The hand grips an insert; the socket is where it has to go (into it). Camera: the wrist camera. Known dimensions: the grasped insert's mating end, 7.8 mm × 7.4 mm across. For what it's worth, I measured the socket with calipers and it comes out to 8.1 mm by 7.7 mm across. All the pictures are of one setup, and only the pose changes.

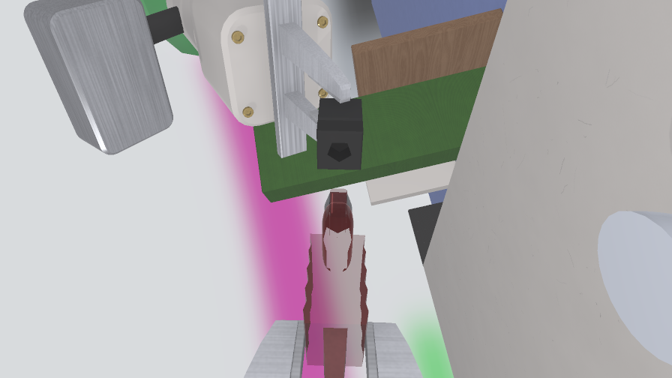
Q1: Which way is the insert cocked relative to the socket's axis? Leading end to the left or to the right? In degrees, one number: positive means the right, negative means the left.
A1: 0

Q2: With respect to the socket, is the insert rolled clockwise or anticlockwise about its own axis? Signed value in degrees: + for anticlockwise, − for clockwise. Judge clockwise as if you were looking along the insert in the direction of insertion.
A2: 0

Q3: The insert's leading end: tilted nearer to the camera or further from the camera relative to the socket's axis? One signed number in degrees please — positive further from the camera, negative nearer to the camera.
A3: 0

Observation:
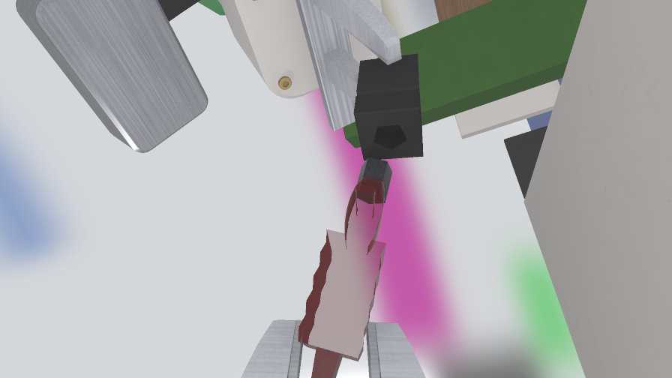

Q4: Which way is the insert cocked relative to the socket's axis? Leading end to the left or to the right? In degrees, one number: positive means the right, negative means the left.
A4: 10

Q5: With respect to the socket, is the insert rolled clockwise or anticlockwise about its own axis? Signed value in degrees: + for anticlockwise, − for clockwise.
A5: -11

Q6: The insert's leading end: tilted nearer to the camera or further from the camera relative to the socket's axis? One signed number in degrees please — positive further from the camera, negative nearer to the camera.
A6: -17

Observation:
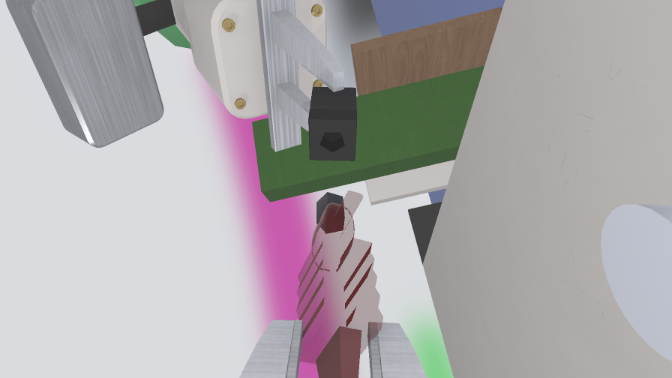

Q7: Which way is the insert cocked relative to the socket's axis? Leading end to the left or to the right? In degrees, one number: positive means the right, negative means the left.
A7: -3

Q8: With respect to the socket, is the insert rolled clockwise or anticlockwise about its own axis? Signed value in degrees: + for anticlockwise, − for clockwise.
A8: -21

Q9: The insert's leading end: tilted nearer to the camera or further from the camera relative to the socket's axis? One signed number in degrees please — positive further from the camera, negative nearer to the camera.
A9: 1

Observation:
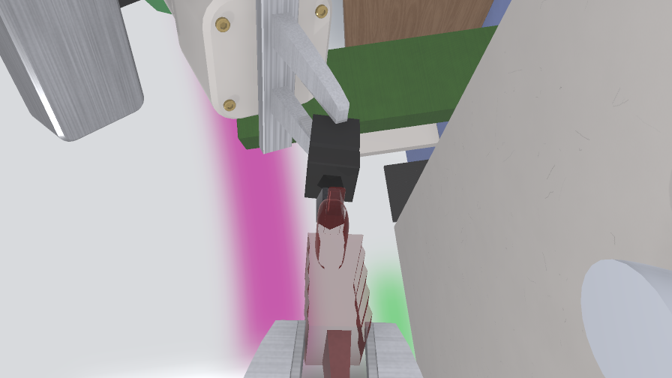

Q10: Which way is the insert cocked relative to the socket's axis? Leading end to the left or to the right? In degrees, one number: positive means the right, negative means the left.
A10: -4

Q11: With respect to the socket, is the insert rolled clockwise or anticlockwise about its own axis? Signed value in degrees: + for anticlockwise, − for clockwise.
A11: 1

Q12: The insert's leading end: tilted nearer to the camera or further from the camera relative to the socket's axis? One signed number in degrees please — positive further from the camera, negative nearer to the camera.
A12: 5

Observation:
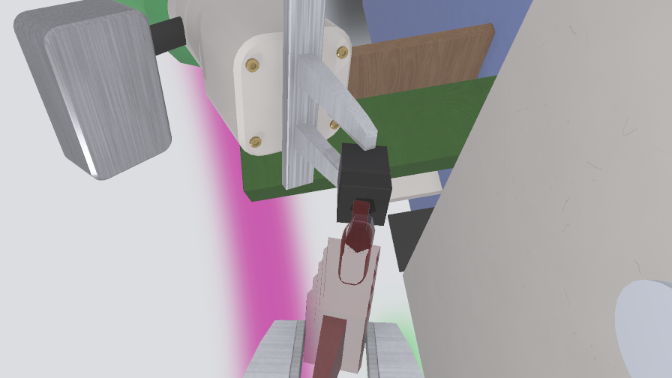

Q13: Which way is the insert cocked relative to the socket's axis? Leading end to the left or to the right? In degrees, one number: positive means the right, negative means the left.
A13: 9

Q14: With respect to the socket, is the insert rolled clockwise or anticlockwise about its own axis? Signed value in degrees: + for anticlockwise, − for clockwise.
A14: 2

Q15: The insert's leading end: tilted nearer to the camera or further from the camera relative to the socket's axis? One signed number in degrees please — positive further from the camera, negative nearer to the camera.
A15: 13

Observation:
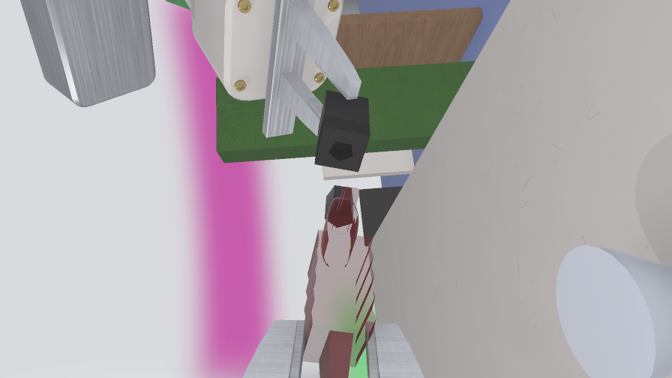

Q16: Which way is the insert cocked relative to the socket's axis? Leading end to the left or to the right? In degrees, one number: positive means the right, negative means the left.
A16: 0

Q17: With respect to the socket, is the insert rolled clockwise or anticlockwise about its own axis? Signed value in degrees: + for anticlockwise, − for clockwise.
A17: 1

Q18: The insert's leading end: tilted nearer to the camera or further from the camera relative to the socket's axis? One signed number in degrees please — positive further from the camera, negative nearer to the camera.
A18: 0

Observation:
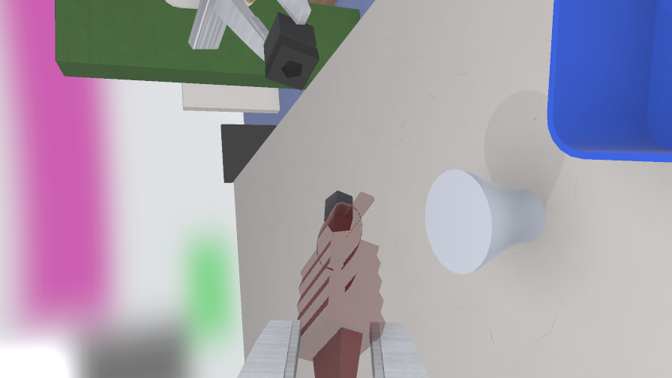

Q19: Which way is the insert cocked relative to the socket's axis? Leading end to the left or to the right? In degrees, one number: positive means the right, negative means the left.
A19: 8

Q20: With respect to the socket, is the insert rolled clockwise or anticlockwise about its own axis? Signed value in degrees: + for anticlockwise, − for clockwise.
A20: 1

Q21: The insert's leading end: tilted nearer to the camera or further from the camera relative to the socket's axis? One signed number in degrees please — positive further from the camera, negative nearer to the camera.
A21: 13

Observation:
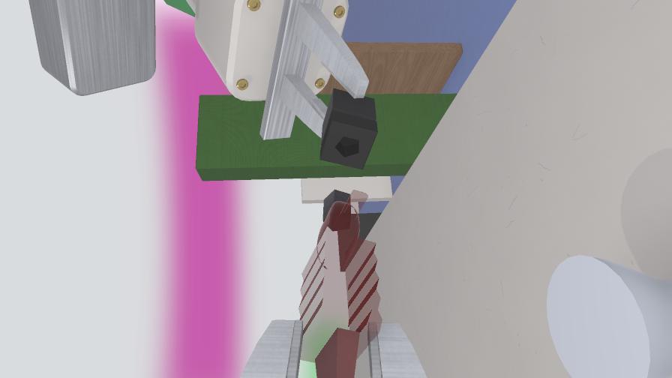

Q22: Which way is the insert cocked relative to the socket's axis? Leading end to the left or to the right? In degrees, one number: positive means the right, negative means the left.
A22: 0

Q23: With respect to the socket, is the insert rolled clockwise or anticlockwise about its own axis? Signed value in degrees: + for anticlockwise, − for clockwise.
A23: -5

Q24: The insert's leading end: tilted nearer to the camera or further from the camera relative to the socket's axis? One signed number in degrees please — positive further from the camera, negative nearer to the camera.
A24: -1
